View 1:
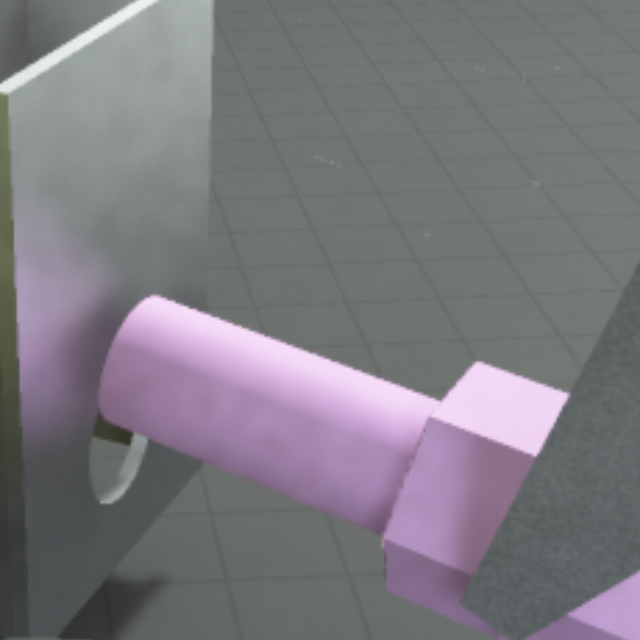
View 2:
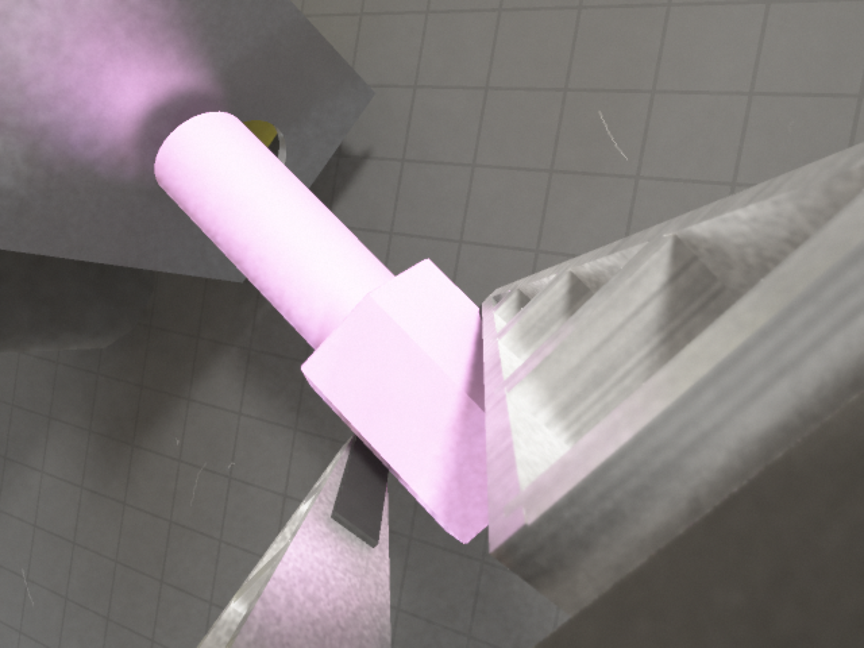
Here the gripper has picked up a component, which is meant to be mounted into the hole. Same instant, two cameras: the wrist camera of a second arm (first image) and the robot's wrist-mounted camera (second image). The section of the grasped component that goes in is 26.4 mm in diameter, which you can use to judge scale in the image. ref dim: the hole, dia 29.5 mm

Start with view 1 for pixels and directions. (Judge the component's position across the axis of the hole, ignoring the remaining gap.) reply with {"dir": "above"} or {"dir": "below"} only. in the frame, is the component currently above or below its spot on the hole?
{"dir": "above"}
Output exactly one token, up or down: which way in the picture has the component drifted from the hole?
up
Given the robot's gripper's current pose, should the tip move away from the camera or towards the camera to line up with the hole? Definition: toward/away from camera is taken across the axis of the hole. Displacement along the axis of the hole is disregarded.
Away
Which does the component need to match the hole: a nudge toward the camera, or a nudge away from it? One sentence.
It needs a nudge away from the camera.
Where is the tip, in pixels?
(134, 359)
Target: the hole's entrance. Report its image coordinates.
(122, 433)
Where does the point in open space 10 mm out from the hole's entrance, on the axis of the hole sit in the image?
(167, 444)
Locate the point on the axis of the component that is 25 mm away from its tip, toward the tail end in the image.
(248, 404)
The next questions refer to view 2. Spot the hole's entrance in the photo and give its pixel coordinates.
(245, 166)
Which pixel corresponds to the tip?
(203, 156)
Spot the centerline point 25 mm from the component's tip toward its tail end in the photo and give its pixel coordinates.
(267, 222)
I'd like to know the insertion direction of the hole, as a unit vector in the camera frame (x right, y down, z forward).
[-0.72, -0.65, 0.25]
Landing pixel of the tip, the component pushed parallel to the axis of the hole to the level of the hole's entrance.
(195, 148)
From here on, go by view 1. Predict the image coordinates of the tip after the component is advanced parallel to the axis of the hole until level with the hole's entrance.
(118, 356)
